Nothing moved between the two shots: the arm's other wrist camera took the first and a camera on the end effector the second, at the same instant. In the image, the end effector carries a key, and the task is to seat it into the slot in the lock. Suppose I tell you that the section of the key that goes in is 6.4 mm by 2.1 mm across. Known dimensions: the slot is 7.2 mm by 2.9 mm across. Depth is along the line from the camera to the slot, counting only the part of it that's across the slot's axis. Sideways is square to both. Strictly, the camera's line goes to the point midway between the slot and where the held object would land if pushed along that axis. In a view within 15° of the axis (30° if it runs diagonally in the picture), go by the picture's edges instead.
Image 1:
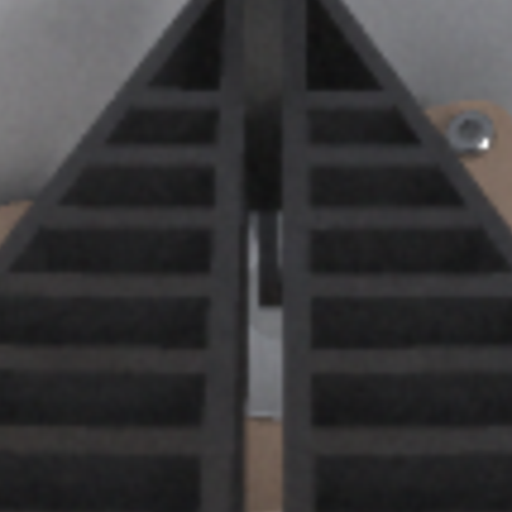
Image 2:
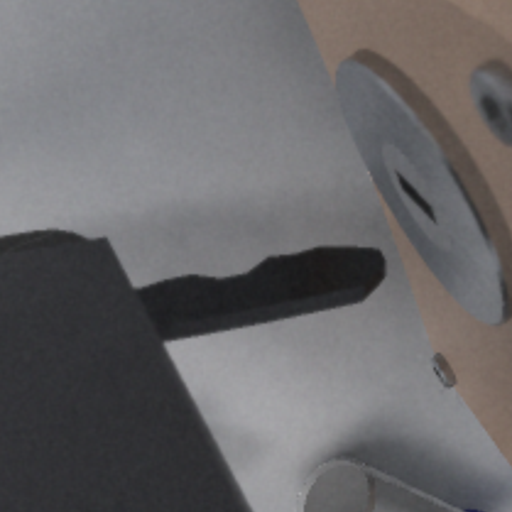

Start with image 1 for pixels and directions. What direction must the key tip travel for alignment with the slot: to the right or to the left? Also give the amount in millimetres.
2.7 mm right
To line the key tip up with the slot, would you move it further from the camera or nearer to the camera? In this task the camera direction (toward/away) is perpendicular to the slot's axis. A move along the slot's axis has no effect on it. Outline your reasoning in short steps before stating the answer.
Image 1: tip at (269, 301), slot at (292, 292)
Image 2: tip at (382, 263), slot at (416, 196)
Let g be the gap along the axis, d the offset away from image 1's camera, and s the offset to the right in image 1
s ≈ -2.7 mm
In image 1 it looks 0.7 mm out along the axis: 0.53 g + 0.85 d + 0.01 s = 0.7
In image 2 it looks 6.0 mm out along the axis: 0.97 g + 0.22 d - 0.07 s = 6.0
Solving: g = 6.8 mm, d = -3.4 mm
=> Further
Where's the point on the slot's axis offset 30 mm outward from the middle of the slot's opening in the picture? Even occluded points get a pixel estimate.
(198, 160)
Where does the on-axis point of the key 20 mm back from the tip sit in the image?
(267, 181)
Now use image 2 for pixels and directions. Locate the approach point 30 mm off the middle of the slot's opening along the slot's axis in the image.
(154, 355)
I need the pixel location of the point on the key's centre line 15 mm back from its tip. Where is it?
(229, 296)
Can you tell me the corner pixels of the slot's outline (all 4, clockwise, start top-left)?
(394, 168), (431, 206), (438, 226), (401, 188)
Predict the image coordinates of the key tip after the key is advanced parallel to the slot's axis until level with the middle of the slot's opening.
(440, 225)
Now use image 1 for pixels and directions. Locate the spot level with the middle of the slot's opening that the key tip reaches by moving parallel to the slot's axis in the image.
(288, 326)
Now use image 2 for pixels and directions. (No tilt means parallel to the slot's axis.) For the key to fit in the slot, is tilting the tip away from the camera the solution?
No
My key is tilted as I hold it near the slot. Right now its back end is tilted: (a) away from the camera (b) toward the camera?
b
